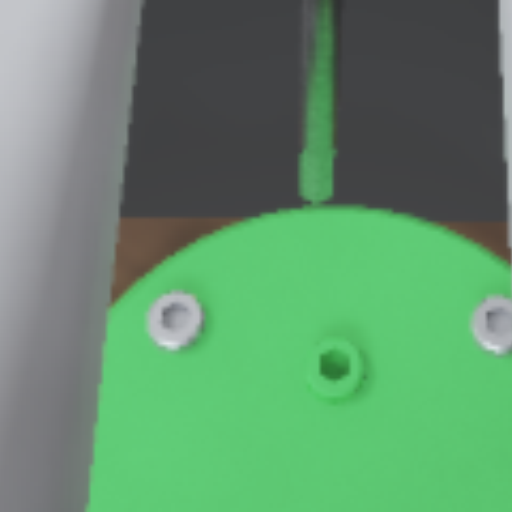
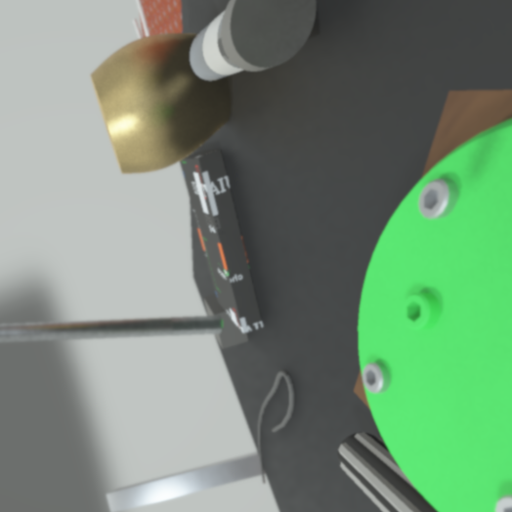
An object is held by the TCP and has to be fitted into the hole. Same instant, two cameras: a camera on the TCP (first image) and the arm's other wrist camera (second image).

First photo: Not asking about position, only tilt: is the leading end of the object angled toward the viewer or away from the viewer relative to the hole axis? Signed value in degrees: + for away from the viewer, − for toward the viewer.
0

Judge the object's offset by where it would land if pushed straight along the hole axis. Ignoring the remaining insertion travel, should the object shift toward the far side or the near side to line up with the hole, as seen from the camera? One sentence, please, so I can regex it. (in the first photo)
It should shift toward the near side.

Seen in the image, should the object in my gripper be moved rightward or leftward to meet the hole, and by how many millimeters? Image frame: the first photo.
Rightward, 2.7 mm
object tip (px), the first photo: [316, 189]
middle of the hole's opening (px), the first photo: [334, 364]
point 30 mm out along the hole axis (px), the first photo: [340, 241]
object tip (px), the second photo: [220, 324]
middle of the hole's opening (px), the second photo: [413, 311]
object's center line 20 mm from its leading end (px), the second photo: [121, 328]
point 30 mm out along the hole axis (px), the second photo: [254, 317]
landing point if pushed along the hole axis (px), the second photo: [399, 317]
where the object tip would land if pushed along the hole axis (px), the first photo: [312, 339]
